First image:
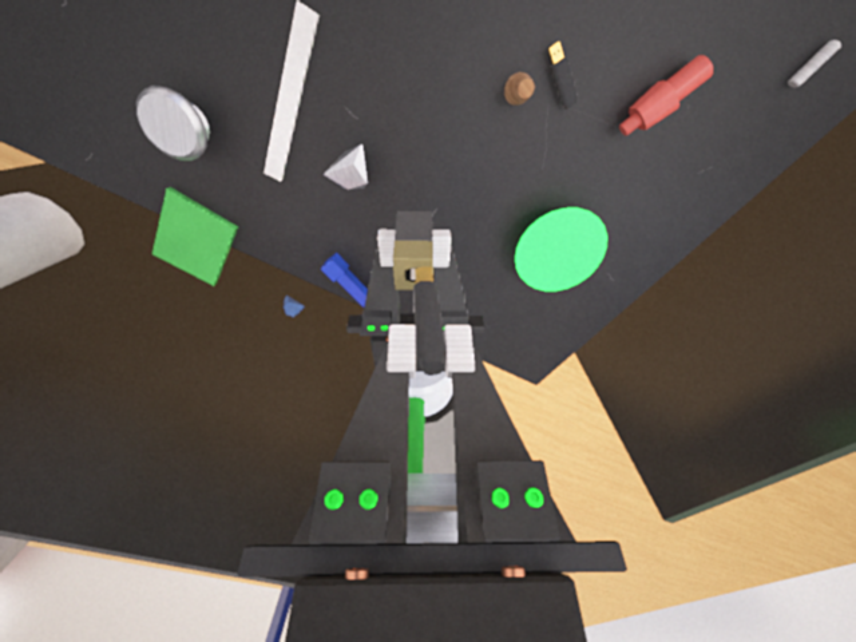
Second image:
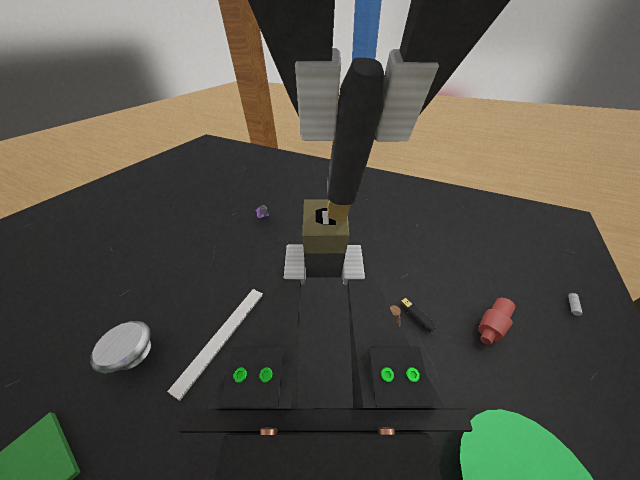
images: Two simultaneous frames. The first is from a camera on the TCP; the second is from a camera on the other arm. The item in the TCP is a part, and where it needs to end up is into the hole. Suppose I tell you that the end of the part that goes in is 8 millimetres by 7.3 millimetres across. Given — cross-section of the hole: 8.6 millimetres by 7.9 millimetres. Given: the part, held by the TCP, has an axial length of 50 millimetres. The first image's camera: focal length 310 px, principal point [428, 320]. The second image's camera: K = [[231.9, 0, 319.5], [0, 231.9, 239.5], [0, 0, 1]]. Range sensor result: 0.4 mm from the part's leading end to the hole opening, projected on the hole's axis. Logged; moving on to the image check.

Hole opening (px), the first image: [413, 275]
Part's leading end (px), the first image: [423, 273]
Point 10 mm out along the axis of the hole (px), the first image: [413, 290]
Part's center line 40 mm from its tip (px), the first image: [430, 346]
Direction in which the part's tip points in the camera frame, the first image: [-0.08, -0.76, 0.64]
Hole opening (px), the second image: [325, 216]
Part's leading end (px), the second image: [336, 212]
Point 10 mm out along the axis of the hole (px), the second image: [326, 198]
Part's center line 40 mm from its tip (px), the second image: [358, 110]
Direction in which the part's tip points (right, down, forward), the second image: [-0.08, 0.54, 0.83]
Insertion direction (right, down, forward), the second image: [-0.01, 0.54, 0.84]
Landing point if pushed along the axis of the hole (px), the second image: [336, 213]
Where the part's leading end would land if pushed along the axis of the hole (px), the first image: [423, 272]
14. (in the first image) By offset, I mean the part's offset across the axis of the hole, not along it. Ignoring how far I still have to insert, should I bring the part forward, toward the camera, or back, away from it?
I should bring it back.
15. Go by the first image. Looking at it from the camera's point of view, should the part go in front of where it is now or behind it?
behind
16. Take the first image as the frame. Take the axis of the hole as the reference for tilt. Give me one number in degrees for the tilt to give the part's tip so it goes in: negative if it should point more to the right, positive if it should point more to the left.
-4°
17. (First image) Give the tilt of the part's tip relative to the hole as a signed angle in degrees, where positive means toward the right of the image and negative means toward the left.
-4°
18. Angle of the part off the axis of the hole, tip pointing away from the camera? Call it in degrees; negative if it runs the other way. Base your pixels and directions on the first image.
0
